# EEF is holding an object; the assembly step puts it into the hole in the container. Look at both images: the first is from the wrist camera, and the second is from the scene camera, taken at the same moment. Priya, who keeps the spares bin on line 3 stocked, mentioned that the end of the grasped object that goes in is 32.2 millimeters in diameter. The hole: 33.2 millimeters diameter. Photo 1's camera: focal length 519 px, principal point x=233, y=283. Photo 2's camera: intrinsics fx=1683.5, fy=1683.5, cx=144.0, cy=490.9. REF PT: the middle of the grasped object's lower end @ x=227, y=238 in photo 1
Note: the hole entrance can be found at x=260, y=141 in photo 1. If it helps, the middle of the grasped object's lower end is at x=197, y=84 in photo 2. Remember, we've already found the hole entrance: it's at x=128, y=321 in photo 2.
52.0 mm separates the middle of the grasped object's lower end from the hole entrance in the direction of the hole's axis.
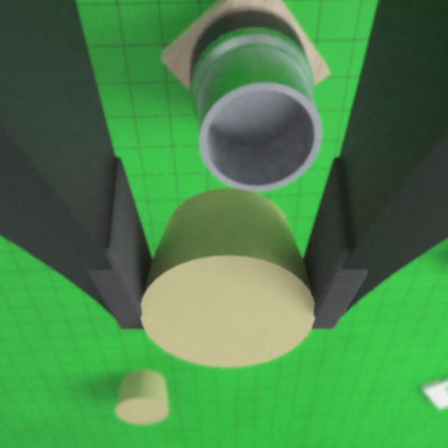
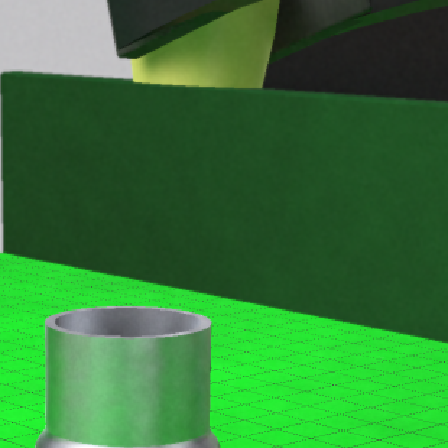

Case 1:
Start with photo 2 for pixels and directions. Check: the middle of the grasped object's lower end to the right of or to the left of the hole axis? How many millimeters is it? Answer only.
Right, 15 mm
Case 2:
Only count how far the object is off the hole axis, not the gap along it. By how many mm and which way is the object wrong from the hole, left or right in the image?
15 mm right
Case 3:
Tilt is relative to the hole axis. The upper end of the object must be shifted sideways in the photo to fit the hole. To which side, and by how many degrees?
Left, 2°
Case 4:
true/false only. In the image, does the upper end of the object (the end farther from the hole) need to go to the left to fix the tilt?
true
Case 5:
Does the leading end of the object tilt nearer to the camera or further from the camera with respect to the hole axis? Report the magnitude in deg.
Nearer, 2°
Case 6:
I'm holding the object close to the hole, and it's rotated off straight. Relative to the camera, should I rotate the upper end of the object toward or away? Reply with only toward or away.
toward
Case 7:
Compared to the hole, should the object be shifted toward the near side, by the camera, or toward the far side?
Toward the near side, 3 mm.
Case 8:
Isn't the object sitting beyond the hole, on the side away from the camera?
Yes
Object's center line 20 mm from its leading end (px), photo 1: x=227, y=305
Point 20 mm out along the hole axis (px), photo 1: x=267, y=180
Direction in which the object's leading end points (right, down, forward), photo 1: [-0.01, -0.73, 0.68]
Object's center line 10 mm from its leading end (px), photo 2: x=200, y=37
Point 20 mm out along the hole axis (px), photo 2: x=128, y=232
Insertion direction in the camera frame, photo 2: [-0.01, 0.96, 0.29]
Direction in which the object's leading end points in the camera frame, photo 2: [-0.05, 0.97, 0.26]
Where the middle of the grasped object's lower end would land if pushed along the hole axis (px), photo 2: x=193, y=319
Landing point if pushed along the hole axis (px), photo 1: x=218, y=119
